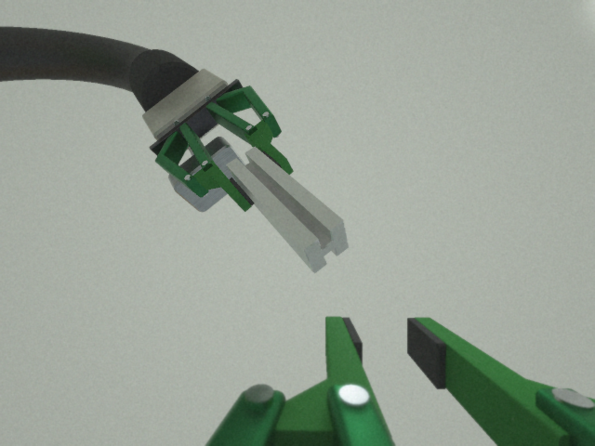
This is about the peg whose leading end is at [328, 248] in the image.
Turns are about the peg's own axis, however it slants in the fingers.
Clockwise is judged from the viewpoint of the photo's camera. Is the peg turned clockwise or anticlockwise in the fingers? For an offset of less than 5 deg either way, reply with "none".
clockwise
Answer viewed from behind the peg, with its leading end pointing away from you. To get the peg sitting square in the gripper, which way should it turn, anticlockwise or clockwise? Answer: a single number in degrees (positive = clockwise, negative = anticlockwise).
8
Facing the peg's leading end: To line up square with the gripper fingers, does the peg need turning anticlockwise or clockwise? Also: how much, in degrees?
8 deg anticlockwise
